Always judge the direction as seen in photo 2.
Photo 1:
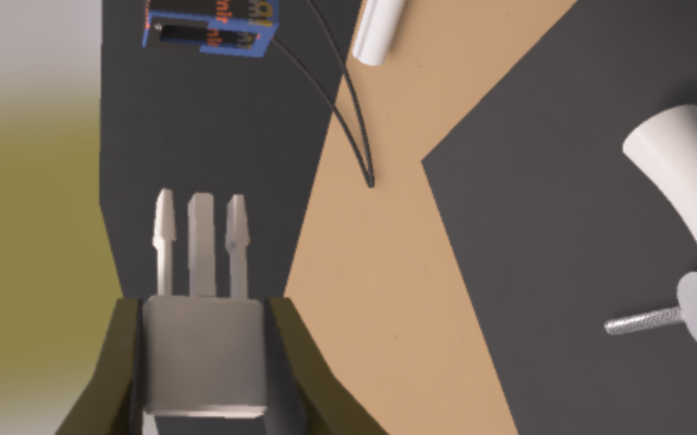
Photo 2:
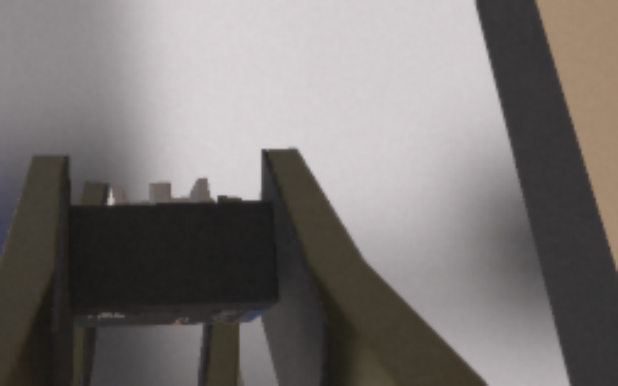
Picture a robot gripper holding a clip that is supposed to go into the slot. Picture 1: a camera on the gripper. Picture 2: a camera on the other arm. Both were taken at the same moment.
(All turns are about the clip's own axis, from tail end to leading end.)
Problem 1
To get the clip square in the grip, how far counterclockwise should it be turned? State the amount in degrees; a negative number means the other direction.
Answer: -11
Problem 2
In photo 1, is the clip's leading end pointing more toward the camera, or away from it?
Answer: Away
